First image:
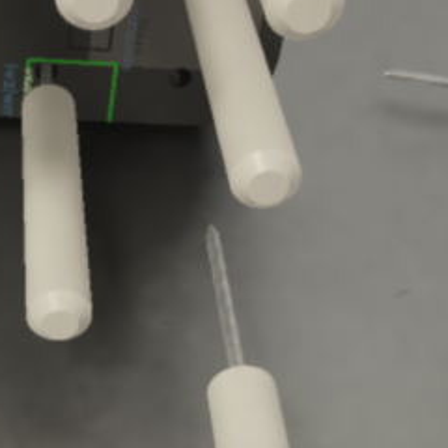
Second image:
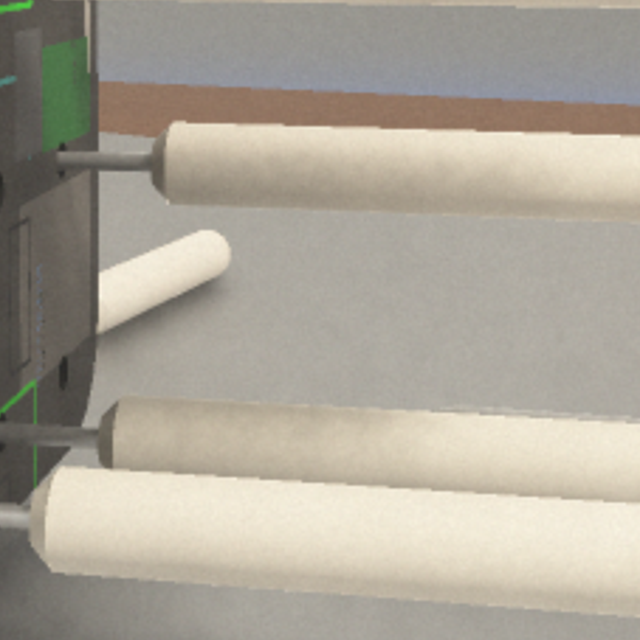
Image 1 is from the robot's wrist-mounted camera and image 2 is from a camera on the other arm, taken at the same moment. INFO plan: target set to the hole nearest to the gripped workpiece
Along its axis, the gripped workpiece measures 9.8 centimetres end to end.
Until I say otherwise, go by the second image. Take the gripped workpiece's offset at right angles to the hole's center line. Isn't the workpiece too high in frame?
No
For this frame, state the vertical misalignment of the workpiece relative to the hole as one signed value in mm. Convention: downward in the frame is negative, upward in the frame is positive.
-2.1 mm
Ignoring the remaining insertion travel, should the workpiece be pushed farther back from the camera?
No.
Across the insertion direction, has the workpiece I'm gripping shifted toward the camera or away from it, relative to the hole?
It has shifted away from the camera.
